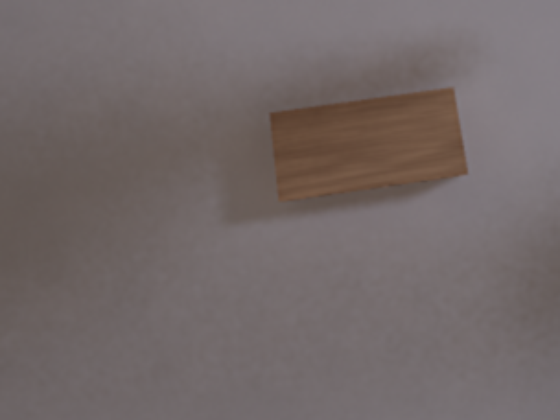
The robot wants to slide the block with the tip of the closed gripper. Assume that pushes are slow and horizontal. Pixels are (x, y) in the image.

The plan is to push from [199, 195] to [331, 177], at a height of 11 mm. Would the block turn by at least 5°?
Yes

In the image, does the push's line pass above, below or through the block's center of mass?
Below it

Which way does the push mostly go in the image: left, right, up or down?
right
